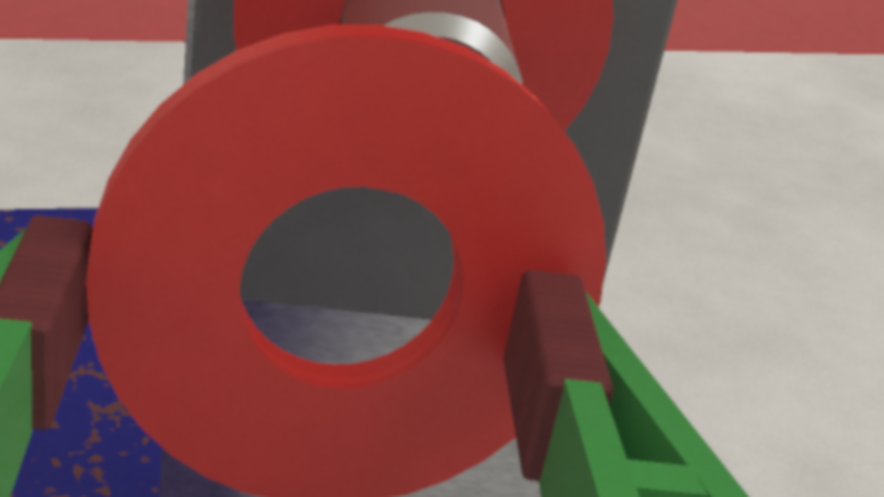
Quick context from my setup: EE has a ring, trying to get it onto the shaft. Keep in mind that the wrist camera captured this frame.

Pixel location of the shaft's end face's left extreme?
[355, 110]

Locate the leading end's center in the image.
[346, 269]

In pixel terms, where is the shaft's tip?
[431, 107]

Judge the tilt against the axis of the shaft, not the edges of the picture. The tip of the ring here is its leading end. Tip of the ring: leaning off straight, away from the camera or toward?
Away

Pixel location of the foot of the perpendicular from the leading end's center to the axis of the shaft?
[442, 210]

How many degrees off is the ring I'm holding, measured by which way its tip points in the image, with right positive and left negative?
-9°

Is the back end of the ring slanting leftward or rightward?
It slants rightward.

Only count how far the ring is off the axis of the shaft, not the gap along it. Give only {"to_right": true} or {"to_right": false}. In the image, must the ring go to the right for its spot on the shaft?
{"to_right": true}

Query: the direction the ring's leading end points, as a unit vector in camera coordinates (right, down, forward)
[-0.13, -0.40, 0.91]

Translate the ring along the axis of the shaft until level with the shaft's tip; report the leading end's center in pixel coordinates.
[349, 160]

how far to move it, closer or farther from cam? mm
closer, 6.2 mm

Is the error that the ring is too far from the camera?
Yes

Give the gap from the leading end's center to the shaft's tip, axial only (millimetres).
23.9 mm

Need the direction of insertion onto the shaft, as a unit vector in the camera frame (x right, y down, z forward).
[0.02, -0.48, 0.88]

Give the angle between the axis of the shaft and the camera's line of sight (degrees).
24°

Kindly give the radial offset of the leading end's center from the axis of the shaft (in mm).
11.4 mm
